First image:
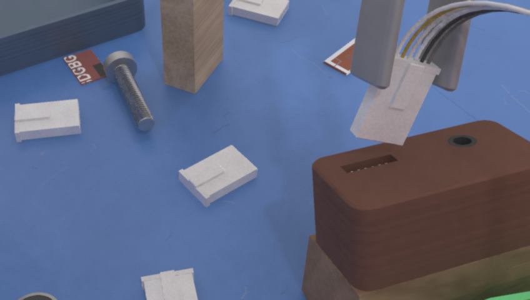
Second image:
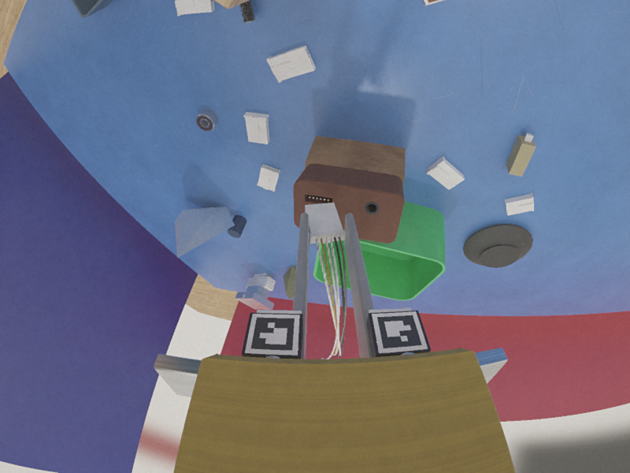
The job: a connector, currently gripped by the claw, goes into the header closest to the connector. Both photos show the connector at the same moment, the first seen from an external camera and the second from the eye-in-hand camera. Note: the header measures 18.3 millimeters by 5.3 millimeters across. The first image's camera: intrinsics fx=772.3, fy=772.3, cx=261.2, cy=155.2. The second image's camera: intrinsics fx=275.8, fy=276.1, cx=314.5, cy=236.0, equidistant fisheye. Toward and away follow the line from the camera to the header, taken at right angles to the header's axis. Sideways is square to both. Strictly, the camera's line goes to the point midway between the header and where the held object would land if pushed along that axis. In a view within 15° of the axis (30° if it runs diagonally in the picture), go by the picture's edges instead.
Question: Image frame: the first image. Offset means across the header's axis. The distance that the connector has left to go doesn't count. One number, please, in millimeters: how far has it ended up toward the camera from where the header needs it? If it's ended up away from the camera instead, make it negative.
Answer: -1.2 mm
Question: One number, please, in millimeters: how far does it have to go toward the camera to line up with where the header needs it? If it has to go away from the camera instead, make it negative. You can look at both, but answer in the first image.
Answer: +1.2 mm
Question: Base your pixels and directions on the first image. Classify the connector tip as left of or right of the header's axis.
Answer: Right
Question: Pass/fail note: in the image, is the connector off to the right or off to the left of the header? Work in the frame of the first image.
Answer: Off to the right
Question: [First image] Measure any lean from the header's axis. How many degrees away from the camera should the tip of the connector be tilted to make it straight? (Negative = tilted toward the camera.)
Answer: 4°
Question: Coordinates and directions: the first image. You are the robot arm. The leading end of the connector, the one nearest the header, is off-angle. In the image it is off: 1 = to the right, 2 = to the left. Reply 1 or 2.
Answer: 2
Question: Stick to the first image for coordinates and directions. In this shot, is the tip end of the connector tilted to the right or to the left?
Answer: It's tilted to the left.
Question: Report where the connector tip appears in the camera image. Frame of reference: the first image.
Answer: (376, 138)
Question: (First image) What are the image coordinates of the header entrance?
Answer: (369, 163)
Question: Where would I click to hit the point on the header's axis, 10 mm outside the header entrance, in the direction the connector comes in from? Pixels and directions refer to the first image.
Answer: (368, 135)
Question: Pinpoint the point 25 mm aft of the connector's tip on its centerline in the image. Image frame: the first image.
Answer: (407, 68)
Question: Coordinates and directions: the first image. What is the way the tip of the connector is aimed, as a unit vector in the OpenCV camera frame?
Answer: [-0.33, 0.85, 0.40]
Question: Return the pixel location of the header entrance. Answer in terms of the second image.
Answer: (318, 199)
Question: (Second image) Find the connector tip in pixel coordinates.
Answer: (319, 206)
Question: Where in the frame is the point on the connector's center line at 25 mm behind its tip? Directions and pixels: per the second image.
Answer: (326, 234)
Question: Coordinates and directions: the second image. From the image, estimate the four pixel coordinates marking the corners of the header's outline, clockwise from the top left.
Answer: (304, 194), (332, 198), (332, 205), (304, 201)
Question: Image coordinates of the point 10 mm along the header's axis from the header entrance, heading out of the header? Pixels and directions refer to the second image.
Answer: (314, 207)
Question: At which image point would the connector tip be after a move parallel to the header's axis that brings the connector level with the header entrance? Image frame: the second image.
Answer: (322, 200)
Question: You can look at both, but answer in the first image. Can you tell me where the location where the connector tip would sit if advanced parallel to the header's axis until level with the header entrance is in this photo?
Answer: (376, 161)
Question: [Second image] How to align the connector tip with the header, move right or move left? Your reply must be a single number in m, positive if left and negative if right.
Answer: 0.0025
